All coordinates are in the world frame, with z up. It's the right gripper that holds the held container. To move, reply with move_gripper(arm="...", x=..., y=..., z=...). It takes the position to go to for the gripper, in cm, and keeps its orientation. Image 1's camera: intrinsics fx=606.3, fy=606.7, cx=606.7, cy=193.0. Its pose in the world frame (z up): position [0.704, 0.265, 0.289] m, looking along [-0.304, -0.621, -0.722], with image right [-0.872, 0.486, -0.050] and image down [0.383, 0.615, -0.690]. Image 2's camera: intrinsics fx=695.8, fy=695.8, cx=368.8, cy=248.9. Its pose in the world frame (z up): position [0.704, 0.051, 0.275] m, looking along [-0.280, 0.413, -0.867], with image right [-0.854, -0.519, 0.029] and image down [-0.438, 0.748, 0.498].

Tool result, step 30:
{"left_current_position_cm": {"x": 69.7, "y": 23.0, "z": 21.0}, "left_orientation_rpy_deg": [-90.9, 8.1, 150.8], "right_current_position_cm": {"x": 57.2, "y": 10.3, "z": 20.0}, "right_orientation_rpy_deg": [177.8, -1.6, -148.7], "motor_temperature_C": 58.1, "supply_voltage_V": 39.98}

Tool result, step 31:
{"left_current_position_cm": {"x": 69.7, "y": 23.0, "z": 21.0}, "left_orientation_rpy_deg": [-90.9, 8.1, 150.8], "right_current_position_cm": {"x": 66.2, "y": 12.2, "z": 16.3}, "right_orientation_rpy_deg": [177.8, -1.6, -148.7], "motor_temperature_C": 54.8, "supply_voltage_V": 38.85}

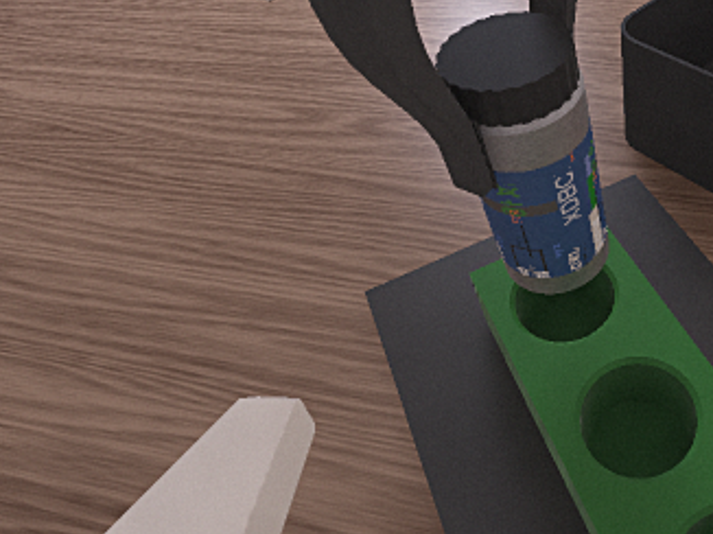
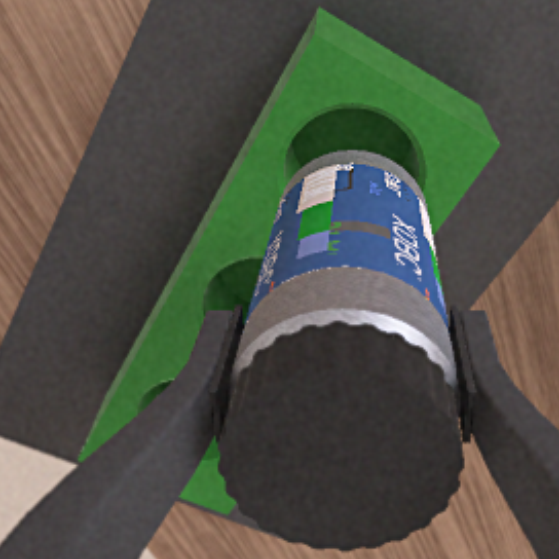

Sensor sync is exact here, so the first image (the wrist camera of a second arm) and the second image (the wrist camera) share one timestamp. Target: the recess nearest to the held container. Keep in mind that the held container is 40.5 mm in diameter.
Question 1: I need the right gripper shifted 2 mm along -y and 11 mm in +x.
move_gripper(arm="right", x=67.3, y=12.0, z=16.3)

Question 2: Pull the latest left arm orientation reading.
[-90.9, 8.1, 150.8]

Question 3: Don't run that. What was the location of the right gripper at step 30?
{"x": 57.2, "y": 10.3, "z": 20.0}
